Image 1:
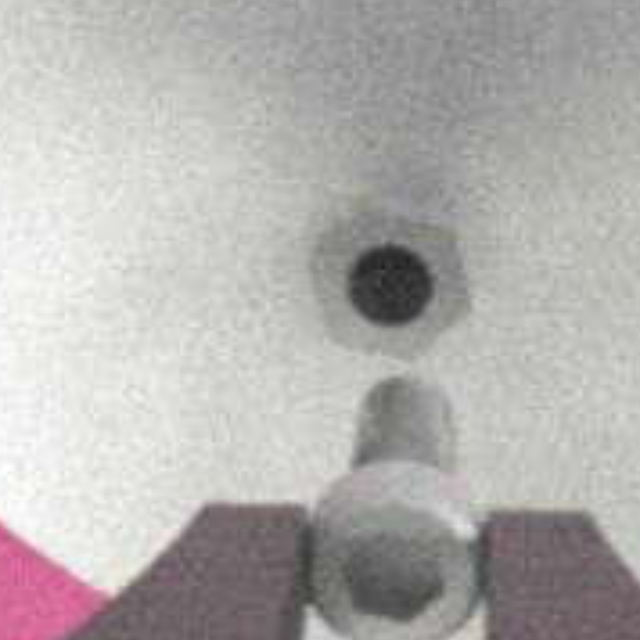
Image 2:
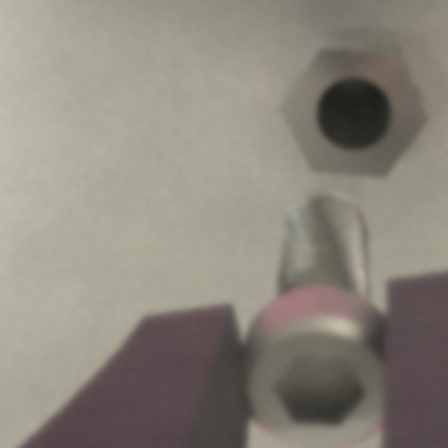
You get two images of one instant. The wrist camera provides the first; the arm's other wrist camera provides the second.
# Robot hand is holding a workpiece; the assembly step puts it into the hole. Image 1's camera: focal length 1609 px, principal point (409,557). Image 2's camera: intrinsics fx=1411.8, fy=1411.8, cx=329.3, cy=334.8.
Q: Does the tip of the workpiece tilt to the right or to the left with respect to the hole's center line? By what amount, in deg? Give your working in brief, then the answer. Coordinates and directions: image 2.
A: Tip at (325,227)
20 mm back along its center line: (321,340)
If it were straight, that would be at (317,328)
The difference has a component of 4.1 px to the right
At about 12.42 px/mm, that's 4.1 / 12.42 = 0.3 mm
Its back end leans asin(0.3 / 20) = 1° that way, so its tip points to the left
=> Left, 1°
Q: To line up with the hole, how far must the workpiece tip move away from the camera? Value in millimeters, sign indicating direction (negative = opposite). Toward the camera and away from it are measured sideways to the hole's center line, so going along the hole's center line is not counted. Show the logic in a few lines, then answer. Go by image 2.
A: Image 2: tip at (325,227), hole at (353,114)
Image 1: tip at (405,417), hole at (389,286)
Let g be the gap along the axis, d the offset away from image 2's camera, and s the offset to the right in image 2
s ≈ -2.2 mm
In image 2 it looks 10.5 mm out along the axis: 0.33 g + 0.94 d + 0.02 s = 10.5
In image 1 it looks 10.3 mm out along the axis: 0.37 g - 0.92 d - 0.14 s = 10.3
Solving: g = 29.3 mm, d = 0.9 mm
=> -0.9
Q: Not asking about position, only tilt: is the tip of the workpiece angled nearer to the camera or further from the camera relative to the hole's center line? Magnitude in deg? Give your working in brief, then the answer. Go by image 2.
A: Tip at (325,227)
20 mm back along its center line: (321,340)
If it were straight, that would be at (317,328)
The difference has a component of 12.3 px further from the camera
At about 10.94 px/mm, that's 12.3 / 10.94 = 1.1 mm
Its back end leans asin(1.1 / 20) = 3° that way, so its tip points nearer to the camera
=> Nearer, 3°
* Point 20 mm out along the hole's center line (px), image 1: (381,373)
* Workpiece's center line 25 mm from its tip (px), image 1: (394,562)
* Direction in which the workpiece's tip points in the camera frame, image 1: [0.03, -0.46, 0.89]
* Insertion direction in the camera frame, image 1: [0.02, -0.52, 0.86]
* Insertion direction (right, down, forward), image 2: [0.03, -0.47, 0.88]
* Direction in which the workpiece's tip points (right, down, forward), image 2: [0.01, -0.52, 0.85]
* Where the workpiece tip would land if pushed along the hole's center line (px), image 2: (333,120)
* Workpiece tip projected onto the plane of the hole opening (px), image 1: (413,283)
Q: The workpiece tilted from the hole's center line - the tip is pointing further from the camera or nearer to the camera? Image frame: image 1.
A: Further
